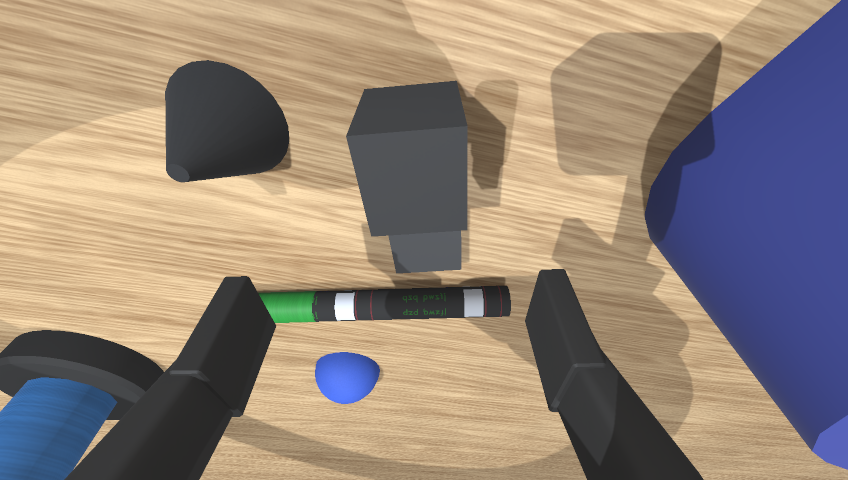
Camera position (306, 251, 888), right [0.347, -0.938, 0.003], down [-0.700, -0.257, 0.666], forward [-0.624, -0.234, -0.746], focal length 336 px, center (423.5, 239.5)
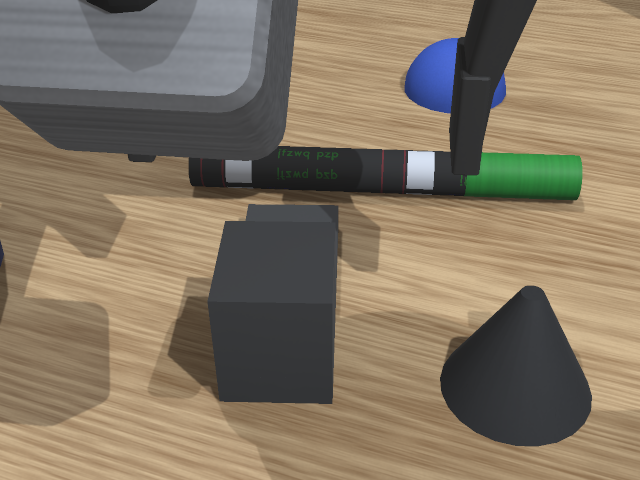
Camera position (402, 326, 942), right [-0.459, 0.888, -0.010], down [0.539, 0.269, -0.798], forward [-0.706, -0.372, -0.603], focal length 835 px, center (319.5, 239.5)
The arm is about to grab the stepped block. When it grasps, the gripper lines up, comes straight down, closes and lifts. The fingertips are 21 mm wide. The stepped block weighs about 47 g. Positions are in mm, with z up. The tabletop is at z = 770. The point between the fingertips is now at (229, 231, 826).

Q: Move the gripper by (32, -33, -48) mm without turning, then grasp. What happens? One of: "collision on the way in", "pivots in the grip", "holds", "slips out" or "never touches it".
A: collision on the way in

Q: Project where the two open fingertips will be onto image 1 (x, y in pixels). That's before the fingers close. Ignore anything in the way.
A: (410, 165) and (626, 159)

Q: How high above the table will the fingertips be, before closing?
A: 8 mm
